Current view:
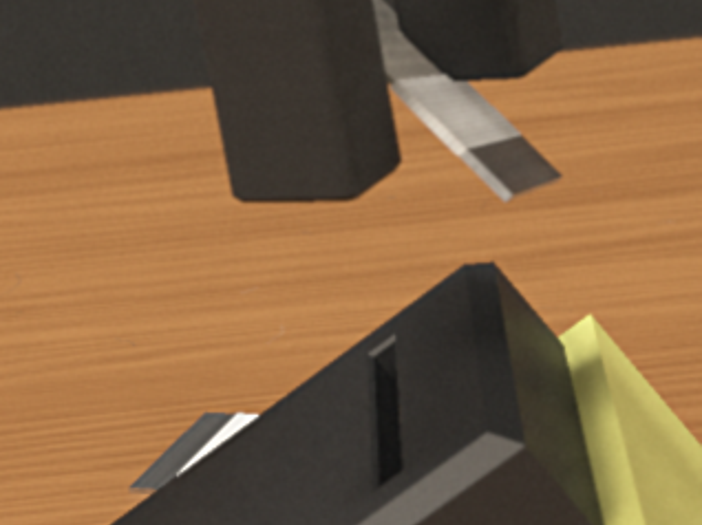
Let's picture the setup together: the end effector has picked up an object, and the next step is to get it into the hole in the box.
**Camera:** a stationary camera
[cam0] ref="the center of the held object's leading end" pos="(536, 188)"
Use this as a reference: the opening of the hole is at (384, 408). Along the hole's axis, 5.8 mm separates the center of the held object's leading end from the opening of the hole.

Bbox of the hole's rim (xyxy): [371, 337, 400, 488]
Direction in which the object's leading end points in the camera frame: [0.66, 0.70, -0.27]
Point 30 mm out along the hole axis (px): (96, 67)
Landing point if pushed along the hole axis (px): (592, 255)
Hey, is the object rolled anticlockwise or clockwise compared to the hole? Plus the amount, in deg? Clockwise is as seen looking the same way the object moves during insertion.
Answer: 0°
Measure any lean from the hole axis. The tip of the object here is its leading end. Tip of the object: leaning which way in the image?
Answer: Right
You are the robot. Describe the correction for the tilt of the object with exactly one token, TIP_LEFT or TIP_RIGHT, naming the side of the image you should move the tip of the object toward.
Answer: TIP_LEFT
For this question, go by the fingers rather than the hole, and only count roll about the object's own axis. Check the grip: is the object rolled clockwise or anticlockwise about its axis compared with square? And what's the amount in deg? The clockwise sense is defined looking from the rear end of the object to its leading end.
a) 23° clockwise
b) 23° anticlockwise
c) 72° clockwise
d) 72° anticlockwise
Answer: b
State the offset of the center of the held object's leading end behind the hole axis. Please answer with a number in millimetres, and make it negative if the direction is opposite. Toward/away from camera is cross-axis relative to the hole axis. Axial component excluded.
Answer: -2.4
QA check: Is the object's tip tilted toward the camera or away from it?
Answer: The tip is tilted 16° toward the camera.
